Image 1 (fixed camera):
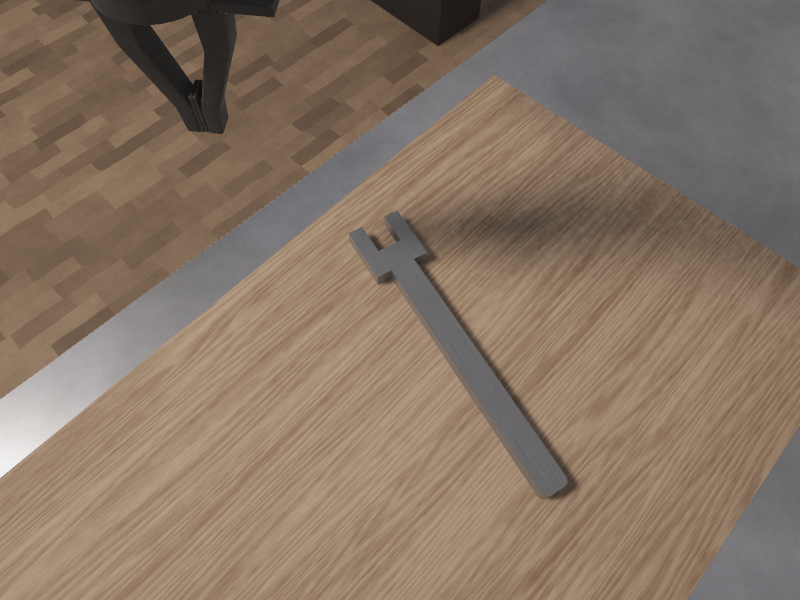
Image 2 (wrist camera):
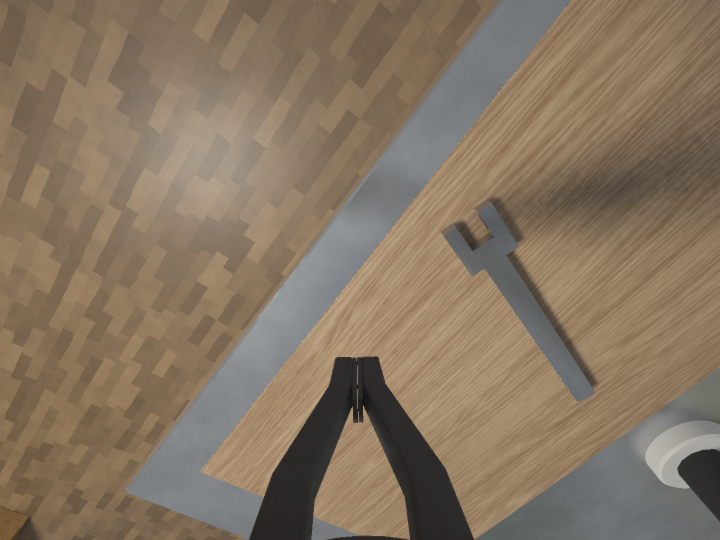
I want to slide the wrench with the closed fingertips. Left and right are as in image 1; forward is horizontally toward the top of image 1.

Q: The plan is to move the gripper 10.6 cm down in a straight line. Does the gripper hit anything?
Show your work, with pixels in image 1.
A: Path of the gripper's tip: [208, 123] to [246, 226]
Height above the table: 14.3 cm to 3.7 cm
Nothing is in the way.
Answer: No
